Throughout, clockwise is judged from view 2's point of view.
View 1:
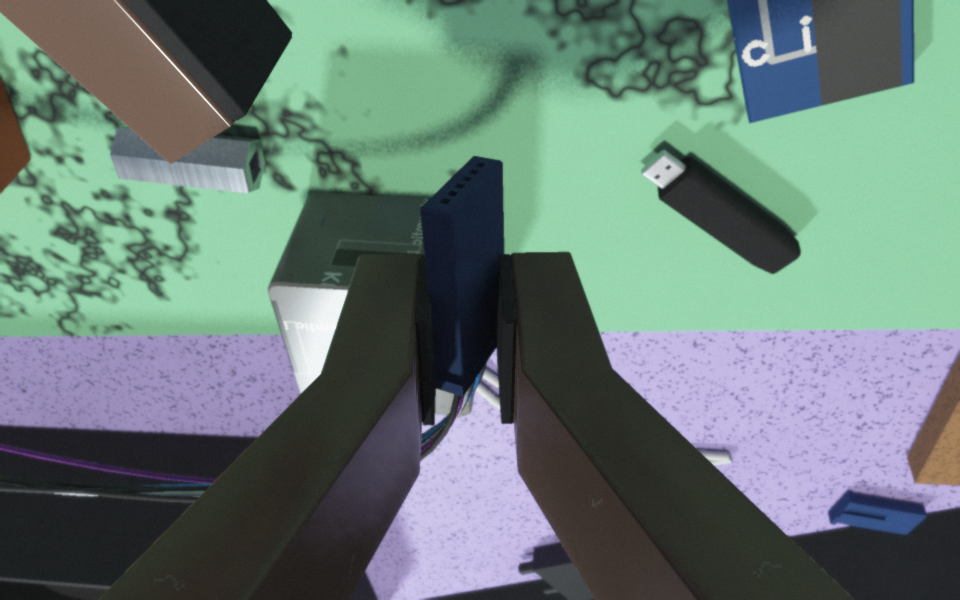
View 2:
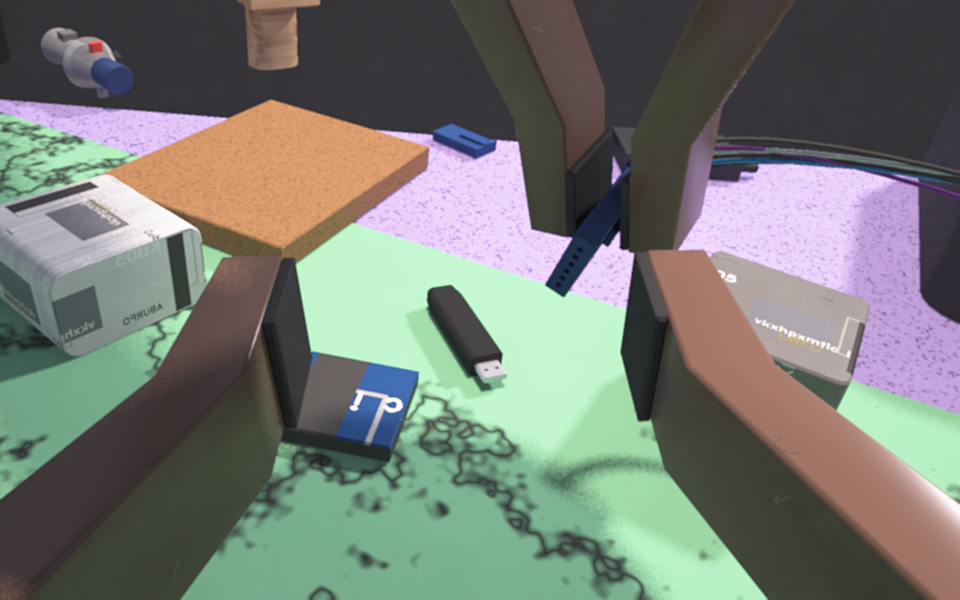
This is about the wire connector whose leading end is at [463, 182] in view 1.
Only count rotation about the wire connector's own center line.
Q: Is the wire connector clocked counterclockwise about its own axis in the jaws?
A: no

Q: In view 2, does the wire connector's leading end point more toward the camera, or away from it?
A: toward

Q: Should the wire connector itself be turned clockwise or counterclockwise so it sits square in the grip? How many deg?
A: counterclockwise, 26°
